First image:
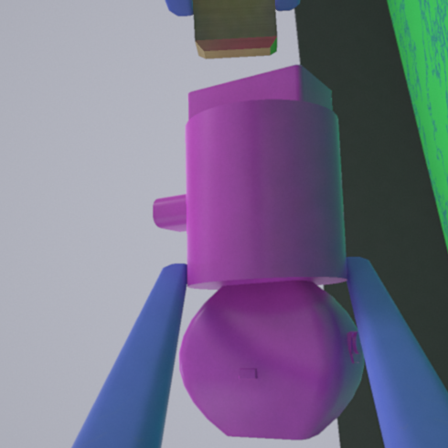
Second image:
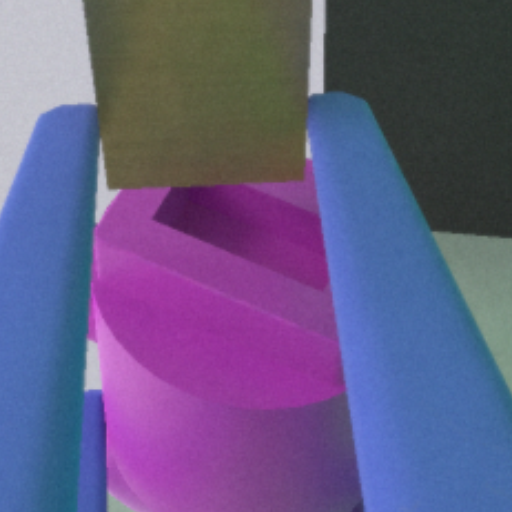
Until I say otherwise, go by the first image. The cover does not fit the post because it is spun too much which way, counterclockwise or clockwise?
counterclockwise
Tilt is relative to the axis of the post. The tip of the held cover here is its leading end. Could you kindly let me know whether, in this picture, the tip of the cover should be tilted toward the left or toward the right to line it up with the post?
The tip should be tilted toward the left.
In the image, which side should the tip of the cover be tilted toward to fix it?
Left
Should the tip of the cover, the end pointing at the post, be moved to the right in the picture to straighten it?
No
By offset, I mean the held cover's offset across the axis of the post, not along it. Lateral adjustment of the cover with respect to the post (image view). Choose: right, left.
Left
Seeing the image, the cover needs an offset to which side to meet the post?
The left
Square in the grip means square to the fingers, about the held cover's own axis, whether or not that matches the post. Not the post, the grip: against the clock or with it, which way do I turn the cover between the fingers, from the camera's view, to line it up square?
with
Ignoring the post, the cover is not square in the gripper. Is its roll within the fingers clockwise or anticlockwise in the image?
Anticlockwise
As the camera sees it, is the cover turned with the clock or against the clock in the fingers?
against
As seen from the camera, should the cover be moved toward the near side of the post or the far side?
far
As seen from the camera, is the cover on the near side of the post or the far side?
near
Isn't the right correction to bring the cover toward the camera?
No
